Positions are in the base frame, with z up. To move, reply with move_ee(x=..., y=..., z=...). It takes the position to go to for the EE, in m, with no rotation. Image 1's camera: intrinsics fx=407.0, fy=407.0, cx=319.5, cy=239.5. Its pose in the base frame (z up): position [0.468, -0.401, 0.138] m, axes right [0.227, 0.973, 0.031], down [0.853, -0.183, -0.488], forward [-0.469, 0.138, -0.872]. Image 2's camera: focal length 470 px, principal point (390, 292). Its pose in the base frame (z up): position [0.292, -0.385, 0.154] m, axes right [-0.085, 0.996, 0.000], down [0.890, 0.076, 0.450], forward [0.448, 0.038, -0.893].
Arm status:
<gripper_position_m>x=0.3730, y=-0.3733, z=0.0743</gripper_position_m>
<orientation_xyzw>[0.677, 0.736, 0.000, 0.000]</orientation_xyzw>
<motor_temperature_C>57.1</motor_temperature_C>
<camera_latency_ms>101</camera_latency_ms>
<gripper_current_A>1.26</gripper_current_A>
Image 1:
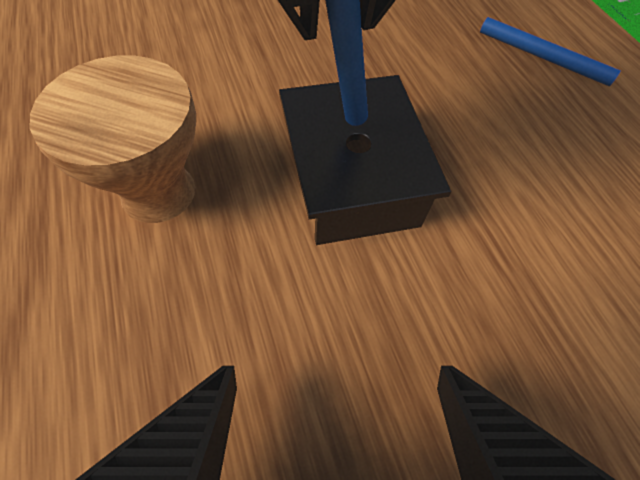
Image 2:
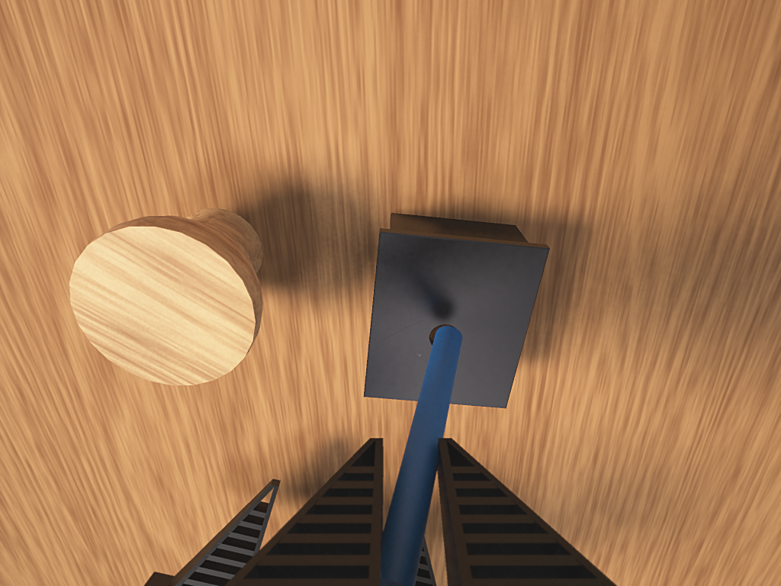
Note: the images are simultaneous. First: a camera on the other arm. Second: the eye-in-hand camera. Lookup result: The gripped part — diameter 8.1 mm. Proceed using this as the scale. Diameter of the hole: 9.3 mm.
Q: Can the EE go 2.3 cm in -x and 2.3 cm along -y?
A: move_ee(x=0.3500, y=-0.3963, z=0.0743)
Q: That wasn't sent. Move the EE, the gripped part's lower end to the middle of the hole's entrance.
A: move_ee(x=0.3784, y=-0.3731, z=0.0662)
